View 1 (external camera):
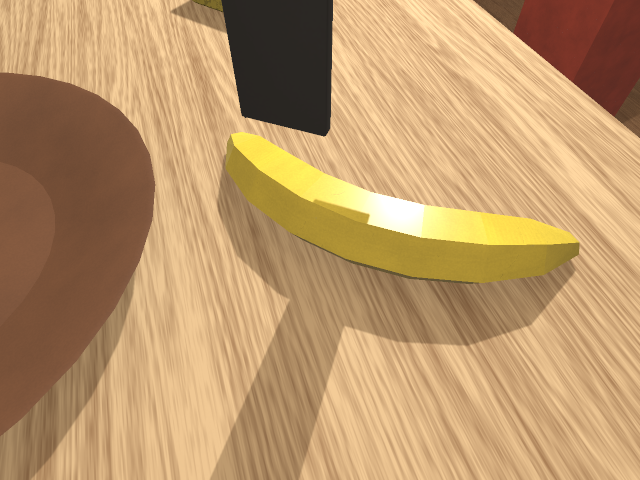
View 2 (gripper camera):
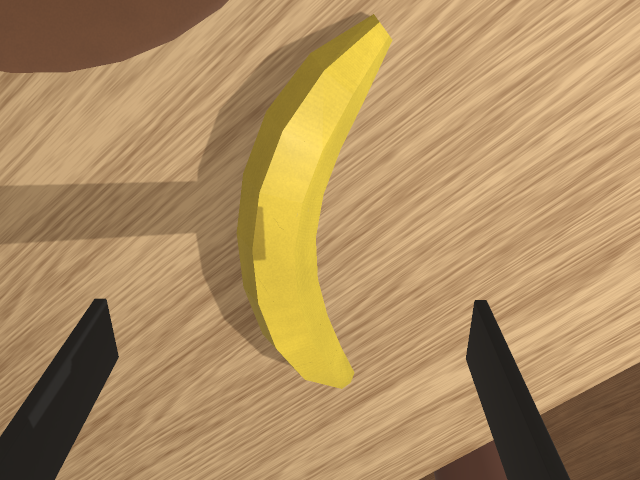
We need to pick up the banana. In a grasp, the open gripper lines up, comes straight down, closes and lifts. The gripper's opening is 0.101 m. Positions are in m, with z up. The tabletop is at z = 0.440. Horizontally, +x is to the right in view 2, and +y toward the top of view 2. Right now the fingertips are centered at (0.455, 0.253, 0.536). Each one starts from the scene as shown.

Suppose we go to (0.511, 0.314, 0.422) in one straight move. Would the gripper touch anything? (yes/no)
yes

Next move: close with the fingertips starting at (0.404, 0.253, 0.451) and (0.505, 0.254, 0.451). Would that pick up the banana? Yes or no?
Yes

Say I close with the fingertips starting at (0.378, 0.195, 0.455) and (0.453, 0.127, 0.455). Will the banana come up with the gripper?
No.

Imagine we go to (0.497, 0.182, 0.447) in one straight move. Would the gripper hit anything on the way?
Yes.

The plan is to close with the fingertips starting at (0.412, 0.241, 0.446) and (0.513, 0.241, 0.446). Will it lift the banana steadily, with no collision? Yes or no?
Yes

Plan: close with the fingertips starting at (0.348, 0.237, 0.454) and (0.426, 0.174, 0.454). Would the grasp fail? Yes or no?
Yes
